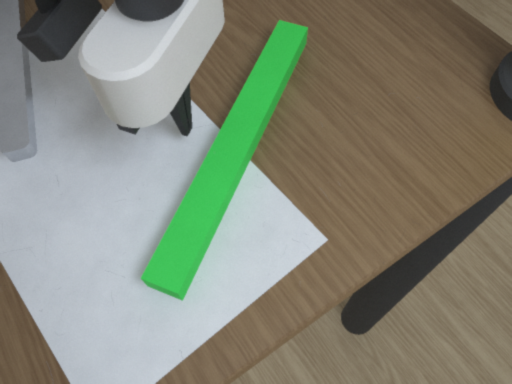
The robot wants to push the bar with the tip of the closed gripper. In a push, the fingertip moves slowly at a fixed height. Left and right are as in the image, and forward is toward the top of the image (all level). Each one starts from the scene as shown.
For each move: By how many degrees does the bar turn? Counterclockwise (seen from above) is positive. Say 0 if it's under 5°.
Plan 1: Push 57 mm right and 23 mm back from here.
14
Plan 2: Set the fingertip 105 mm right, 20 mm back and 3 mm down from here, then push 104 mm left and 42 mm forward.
25
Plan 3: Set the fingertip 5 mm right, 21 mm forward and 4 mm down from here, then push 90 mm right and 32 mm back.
-25
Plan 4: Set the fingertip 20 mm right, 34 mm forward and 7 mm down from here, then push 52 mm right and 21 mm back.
-15
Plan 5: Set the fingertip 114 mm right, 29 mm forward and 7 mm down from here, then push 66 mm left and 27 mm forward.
14
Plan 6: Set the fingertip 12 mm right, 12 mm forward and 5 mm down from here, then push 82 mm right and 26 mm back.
-20
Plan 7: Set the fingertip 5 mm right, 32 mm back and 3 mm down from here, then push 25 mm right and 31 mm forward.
0
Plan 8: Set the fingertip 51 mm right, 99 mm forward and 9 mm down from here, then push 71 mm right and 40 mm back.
-23
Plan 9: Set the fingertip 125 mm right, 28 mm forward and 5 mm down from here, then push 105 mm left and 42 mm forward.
25
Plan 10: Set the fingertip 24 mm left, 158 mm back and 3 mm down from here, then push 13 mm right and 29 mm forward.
0
